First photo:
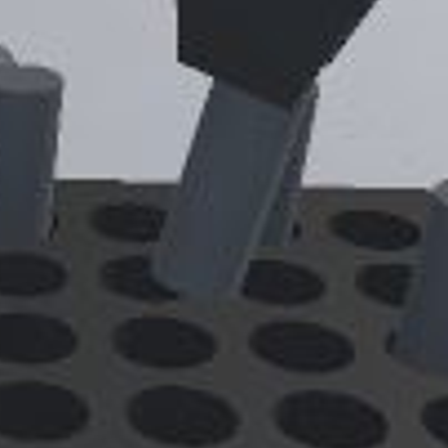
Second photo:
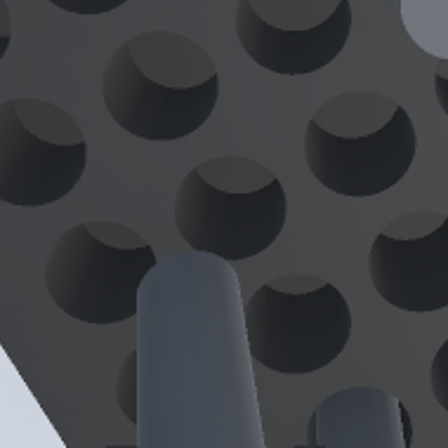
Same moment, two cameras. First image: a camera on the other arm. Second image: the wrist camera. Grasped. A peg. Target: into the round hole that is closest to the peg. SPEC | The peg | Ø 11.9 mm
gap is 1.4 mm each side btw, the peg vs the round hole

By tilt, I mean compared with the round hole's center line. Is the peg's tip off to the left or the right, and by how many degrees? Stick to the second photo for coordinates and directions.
The left, 11°
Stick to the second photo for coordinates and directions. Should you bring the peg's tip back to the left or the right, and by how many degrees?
The right, 11°
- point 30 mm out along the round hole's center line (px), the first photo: [194, 131]
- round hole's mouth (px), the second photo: [230, 208]
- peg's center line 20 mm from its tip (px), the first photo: [245, 132]
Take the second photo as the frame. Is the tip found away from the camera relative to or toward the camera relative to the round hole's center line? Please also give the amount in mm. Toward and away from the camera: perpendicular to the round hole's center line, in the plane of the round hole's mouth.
away, 4.6 mm
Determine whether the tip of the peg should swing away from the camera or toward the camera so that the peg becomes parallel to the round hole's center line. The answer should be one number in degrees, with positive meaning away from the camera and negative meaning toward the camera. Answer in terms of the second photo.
6
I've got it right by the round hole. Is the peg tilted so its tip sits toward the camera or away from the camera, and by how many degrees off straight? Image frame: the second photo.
Tip toward the camera, 6°
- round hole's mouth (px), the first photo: [162, 341]
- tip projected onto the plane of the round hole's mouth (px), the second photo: [199, 237]
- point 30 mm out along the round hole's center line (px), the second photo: [206, 367]
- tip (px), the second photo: [188, 293]
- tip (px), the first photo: [193, 281]
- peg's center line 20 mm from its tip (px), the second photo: [200, 440]
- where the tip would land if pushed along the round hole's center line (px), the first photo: [180, 362]
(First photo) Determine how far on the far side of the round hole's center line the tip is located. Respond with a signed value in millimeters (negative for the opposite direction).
-5.0
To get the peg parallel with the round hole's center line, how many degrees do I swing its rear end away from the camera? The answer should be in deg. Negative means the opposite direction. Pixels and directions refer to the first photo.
-8
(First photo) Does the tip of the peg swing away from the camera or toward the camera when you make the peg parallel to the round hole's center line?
away
